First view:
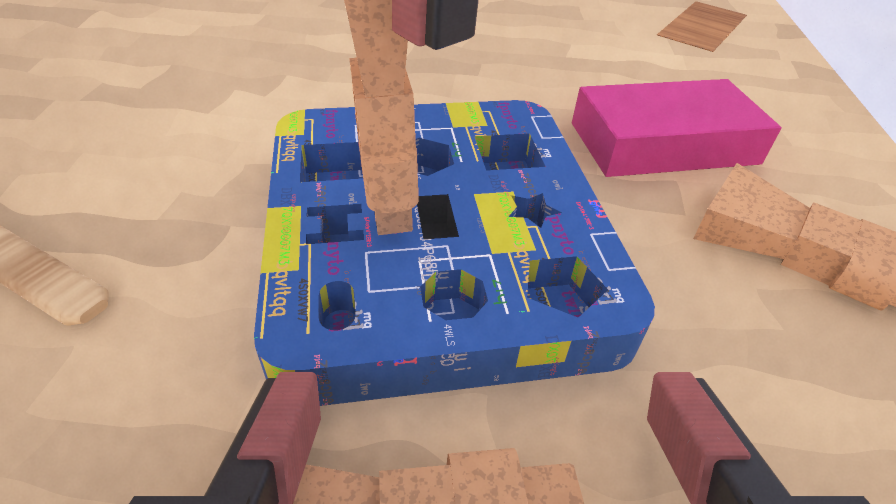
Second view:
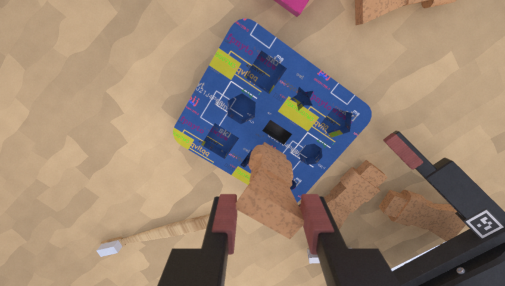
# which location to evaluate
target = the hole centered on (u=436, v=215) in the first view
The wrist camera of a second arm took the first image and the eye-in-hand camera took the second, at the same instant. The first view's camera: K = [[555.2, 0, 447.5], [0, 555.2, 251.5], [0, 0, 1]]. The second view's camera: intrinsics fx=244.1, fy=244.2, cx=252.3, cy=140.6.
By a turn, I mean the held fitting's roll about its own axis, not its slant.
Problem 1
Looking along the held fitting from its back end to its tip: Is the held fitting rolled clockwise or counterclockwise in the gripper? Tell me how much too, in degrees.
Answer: Clockwise, 32°

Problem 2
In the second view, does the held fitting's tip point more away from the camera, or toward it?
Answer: Away

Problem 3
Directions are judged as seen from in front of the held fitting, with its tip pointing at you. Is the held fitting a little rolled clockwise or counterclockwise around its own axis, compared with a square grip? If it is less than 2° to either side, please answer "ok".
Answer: Counterclockwise

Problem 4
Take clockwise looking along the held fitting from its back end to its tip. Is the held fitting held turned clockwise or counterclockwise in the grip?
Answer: Clockwise

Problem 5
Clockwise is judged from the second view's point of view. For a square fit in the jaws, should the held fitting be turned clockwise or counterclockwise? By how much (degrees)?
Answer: Counterclockwise, 32°

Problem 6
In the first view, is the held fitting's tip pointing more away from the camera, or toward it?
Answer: Away
